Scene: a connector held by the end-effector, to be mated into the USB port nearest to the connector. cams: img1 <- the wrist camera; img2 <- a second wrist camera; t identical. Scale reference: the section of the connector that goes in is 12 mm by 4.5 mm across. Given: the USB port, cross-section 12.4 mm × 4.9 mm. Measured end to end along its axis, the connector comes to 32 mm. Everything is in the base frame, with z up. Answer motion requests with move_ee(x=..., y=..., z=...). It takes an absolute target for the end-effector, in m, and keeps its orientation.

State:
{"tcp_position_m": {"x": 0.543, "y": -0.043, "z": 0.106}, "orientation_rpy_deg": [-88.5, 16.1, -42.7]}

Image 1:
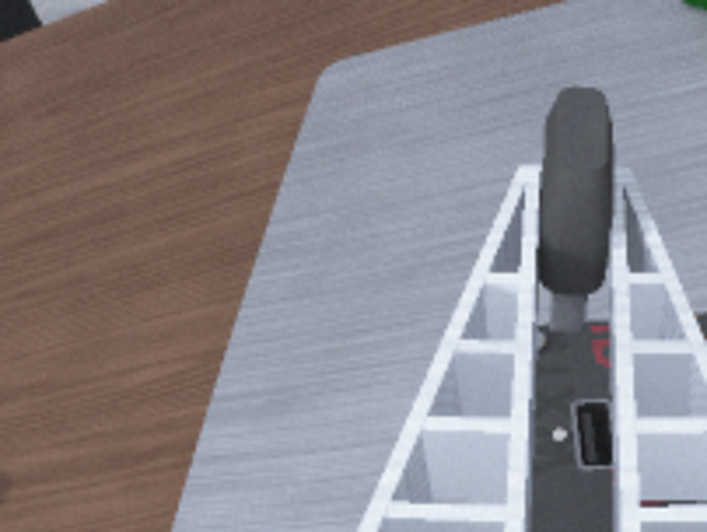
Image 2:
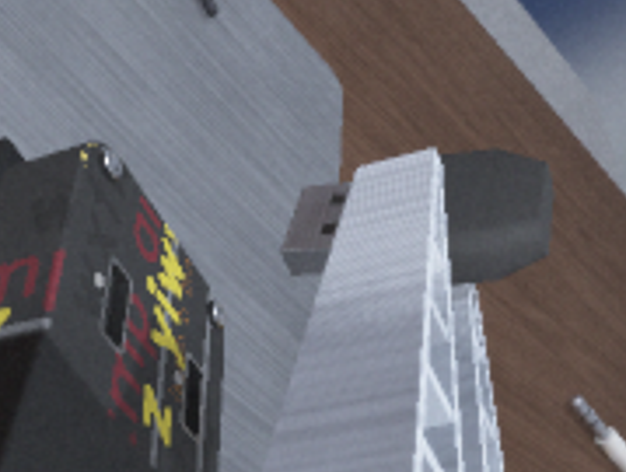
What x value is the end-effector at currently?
0.543
